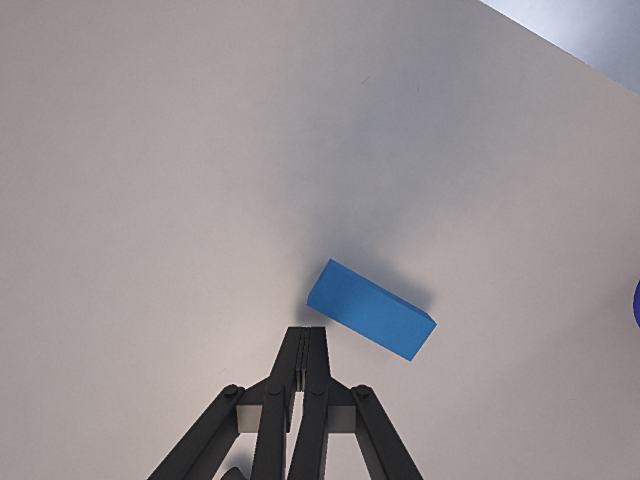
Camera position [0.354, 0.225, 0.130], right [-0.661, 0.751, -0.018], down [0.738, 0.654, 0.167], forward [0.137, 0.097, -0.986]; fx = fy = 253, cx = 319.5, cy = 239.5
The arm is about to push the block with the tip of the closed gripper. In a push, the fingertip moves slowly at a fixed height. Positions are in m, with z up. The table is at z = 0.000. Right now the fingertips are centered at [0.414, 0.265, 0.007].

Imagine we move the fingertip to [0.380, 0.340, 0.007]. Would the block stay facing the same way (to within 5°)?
Yes.
